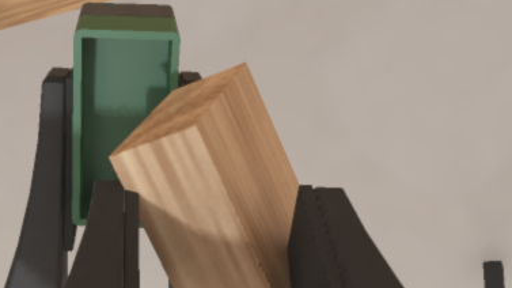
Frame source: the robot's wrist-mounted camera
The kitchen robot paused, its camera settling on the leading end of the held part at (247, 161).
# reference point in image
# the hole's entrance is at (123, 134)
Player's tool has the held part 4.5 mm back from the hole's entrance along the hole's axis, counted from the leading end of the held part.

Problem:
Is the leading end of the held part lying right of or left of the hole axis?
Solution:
Right

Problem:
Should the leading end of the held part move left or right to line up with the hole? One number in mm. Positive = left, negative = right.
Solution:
21

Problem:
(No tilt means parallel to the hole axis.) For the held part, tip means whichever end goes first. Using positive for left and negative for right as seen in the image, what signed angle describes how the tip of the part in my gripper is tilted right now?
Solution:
-19°

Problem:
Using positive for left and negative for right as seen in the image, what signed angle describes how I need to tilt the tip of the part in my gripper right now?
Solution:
19°

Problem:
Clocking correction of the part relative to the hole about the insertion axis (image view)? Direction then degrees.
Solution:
CW 29 deg

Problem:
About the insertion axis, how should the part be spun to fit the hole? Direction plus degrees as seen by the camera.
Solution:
CW 29°

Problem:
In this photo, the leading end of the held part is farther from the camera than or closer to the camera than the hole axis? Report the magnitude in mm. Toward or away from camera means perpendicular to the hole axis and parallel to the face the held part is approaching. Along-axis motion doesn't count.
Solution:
Farther, 8 mm

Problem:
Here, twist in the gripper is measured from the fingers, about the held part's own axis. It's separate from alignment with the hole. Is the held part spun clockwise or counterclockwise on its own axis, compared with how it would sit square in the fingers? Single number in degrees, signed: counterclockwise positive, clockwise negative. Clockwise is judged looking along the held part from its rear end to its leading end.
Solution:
29
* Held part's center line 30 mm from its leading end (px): (203, 240)
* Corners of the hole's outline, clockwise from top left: (81, 37), (172, 40), (161, 222), (79, 219)
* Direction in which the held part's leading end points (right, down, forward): [0.36, -0.40, 0.85]
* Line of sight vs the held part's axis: 25 degrees
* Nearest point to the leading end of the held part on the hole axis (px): (123, 143)
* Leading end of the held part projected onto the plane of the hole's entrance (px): (243, 152)
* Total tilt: 20 degrees
